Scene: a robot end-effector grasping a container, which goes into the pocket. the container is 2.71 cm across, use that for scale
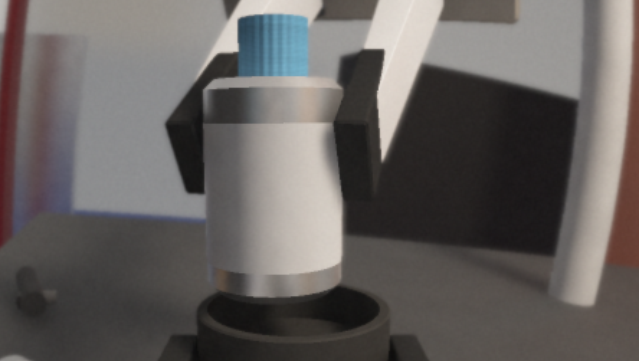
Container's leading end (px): (274, 287)
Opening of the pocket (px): (293, 305)
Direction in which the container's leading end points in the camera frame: [0.00, 0.95, 0.30]
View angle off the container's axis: 74 deg

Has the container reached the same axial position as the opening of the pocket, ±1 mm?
No
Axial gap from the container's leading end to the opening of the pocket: 0.36 cm
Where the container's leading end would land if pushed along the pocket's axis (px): (274, 303)
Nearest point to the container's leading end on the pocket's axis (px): (293, 288)

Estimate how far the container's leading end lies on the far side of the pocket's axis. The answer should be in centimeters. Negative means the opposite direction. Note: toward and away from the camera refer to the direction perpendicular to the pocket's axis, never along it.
0.14

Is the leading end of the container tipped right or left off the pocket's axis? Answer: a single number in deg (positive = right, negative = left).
0

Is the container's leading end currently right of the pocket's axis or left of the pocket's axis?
Left

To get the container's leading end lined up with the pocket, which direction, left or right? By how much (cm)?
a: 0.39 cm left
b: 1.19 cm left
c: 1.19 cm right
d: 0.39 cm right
d
